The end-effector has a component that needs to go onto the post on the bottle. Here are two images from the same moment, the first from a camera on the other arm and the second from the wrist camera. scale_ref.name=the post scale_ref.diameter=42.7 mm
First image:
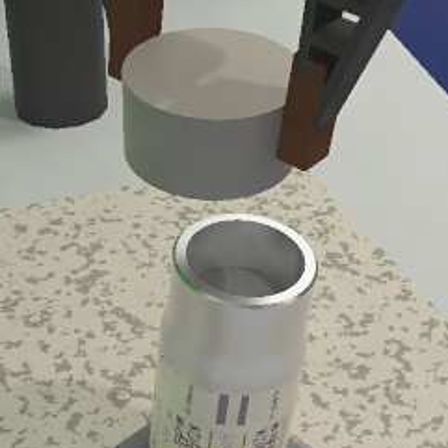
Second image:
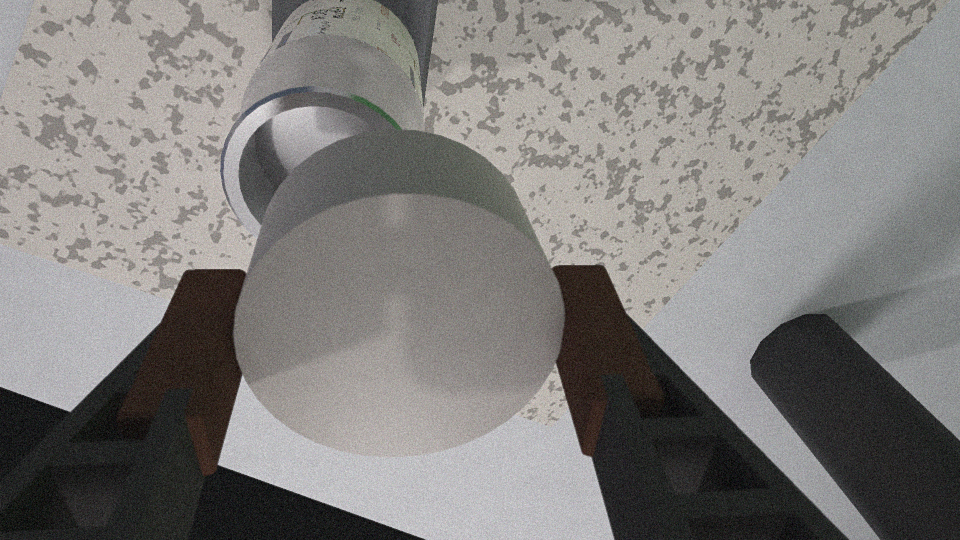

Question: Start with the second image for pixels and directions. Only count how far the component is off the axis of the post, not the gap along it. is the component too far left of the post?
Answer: no
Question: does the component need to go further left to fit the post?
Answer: yes
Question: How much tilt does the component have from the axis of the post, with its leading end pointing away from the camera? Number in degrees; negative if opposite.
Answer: 2.8
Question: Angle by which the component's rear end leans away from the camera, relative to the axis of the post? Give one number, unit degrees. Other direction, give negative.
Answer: -2.8
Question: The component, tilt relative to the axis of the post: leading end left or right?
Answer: Left
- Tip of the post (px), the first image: (245, 256)
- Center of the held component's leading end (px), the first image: (210, 149)
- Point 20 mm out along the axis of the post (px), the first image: (253, 201)
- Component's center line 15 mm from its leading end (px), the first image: (212, 103)
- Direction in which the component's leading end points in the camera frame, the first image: [-0.03, 0.78, 0.62]
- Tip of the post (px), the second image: (323, 184)
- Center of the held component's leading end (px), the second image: (399, 257)
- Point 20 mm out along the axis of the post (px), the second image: (312, 231)
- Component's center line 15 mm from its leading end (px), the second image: (402, 304)
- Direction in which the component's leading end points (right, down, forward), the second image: [-0.15, -0.52, 0.84]
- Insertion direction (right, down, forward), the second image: [-0.11, -0.56, 0.82]
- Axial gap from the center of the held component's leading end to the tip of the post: 0.0298 m
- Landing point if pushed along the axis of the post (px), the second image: (398, 183)
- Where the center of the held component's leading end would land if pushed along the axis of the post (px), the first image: (200, 232)
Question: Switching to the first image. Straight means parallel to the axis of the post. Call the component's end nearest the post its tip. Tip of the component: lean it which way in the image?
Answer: Left
